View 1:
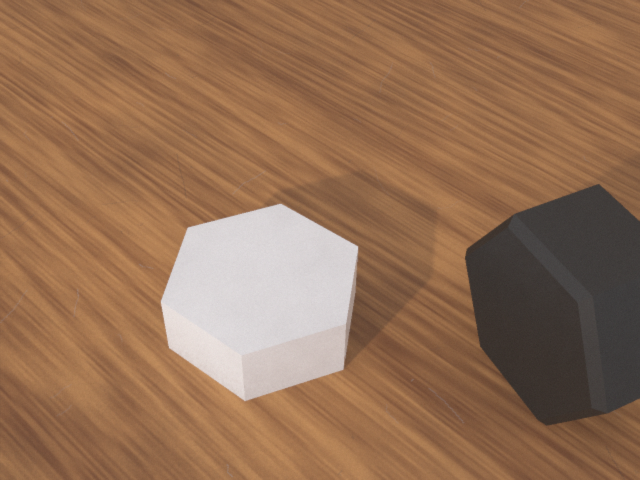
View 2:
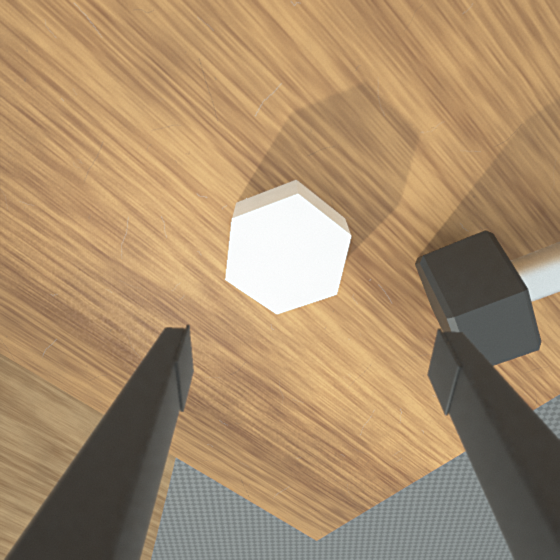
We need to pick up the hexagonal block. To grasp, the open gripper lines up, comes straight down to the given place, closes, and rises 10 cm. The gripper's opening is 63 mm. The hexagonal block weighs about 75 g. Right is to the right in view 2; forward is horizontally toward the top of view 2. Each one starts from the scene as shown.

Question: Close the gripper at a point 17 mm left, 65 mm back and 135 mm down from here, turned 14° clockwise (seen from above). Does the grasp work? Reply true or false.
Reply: false

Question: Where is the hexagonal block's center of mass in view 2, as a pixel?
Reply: [286, 248]

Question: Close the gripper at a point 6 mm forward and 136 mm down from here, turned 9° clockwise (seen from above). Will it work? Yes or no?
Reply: No

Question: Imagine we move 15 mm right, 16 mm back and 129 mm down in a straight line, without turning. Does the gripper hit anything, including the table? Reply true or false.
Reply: true

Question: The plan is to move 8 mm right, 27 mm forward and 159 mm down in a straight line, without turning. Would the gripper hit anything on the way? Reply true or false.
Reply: true
